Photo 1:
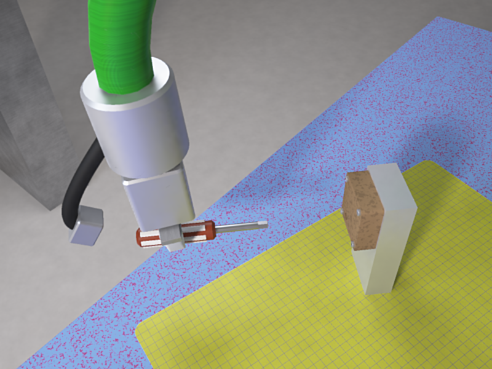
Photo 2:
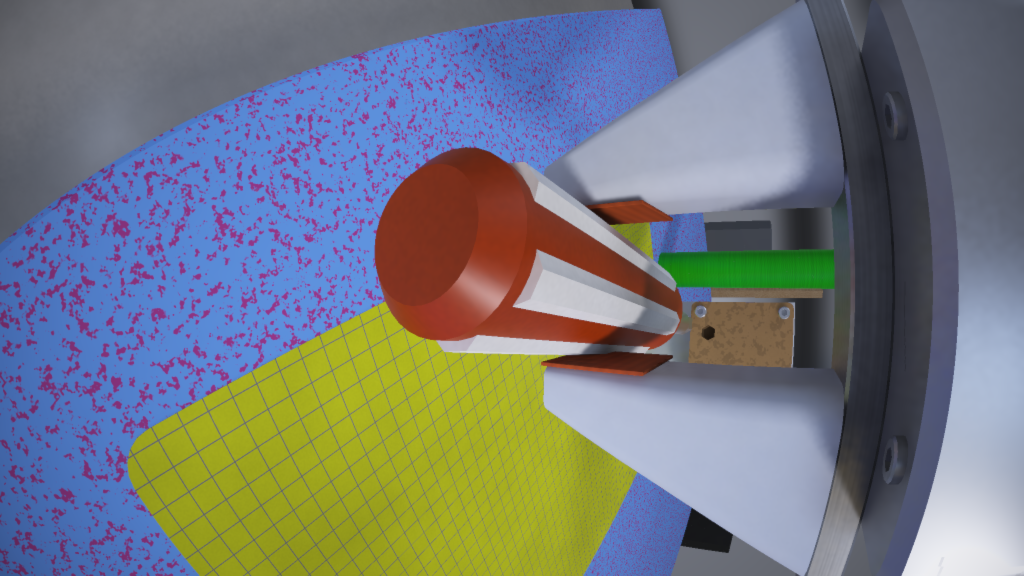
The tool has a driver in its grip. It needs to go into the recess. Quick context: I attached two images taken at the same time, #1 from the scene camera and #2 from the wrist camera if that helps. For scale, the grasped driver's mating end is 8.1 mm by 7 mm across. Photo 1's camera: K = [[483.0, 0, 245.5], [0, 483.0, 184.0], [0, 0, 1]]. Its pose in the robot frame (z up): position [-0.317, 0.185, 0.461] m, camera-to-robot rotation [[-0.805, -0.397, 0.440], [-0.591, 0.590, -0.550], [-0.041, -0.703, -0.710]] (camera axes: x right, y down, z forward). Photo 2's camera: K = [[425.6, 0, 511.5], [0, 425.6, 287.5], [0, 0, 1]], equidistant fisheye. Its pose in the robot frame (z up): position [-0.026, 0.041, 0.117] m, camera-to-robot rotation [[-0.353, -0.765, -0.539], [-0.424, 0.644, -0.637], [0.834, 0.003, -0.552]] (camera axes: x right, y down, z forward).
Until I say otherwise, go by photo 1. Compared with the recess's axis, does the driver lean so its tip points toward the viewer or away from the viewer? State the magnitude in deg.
0°
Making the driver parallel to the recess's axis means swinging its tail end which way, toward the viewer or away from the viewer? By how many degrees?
0°
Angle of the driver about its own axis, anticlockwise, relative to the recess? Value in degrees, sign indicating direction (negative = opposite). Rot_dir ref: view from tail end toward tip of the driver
0
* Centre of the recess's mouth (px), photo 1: x=346, y=216
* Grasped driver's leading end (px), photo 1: x=267, y=224
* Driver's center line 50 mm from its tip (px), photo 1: x=218, y=229
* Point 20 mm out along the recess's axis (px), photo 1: x=326, y=218
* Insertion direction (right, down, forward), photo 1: [0.99, -0.10, 0.04]
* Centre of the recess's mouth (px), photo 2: x=708, y=332
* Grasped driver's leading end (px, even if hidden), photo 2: x=683, y=324
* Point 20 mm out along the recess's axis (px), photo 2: x=703, y=331
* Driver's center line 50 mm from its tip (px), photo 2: x=649, y=311
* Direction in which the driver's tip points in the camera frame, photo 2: [0.55, 0.14, 0.83]
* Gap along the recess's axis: 80 mm
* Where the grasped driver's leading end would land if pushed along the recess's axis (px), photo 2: x=708, y=332
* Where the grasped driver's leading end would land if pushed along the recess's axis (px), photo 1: x=346, y=216
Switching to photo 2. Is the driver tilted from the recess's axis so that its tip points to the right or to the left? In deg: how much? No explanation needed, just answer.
0°
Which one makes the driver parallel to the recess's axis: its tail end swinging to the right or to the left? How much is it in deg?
0°
